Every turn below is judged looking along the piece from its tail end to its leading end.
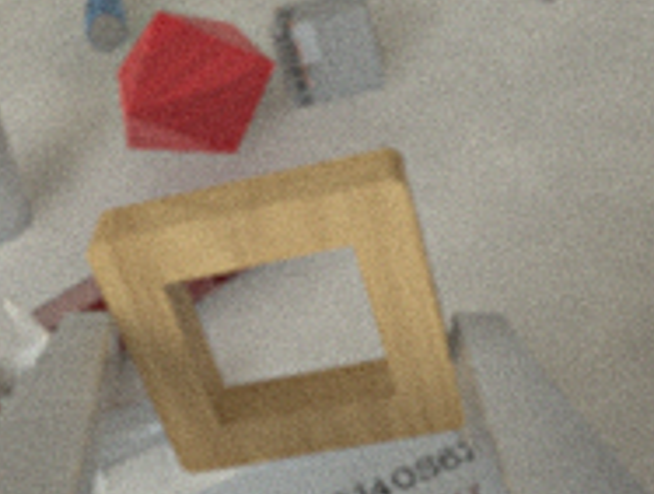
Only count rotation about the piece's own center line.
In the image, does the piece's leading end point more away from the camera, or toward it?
away

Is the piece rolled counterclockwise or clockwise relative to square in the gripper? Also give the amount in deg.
17 degrees counterclockwise

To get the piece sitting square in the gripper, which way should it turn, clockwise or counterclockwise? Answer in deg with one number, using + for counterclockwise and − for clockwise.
-17
